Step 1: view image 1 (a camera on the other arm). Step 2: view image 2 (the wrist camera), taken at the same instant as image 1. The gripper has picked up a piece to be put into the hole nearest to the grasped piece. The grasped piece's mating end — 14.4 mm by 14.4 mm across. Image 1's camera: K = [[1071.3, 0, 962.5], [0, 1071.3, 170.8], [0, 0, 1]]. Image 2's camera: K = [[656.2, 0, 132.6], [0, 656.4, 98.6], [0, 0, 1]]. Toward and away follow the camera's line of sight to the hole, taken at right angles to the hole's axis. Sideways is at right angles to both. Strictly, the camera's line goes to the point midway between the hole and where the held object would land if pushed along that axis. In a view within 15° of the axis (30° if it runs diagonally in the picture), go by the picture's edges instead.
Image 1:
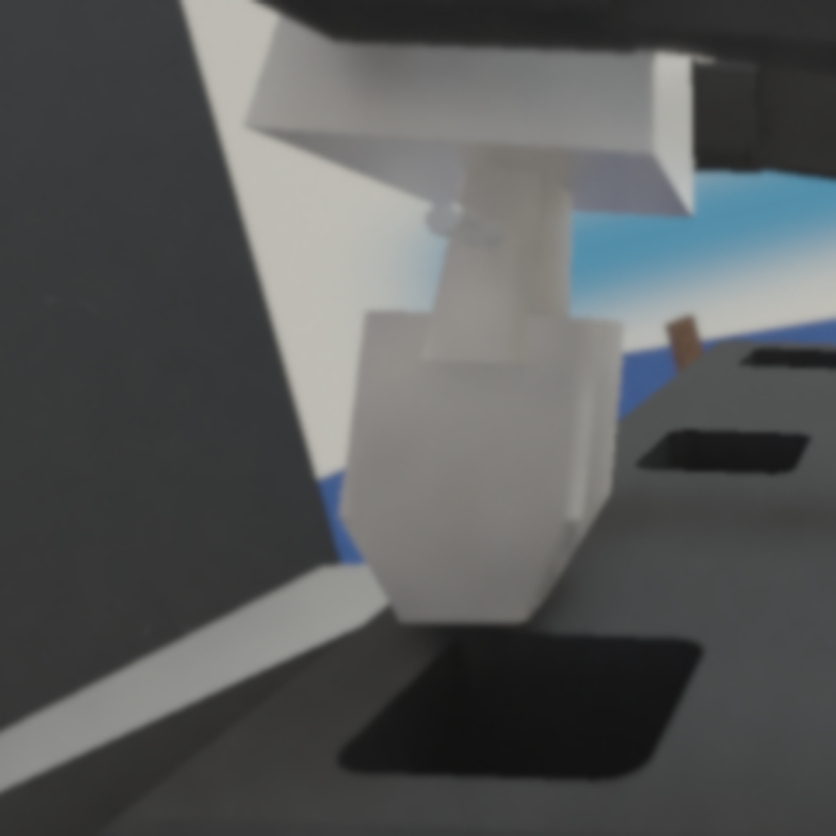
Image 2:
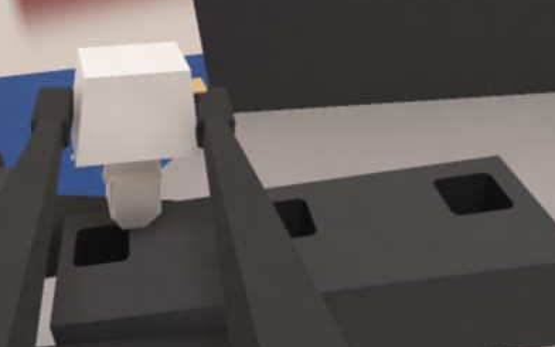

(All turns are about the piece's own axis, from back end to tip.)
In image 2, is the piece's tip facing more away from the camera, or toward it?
Away
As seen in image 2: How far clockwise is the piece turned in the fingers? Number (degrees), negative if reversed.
-9.2
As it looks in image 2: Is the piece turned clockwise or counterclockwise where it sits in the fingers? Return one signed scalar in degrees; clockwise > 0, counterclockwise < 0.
-9.2
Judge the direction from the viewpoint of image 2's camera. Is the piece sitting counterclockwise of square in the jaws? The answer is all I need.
Yes
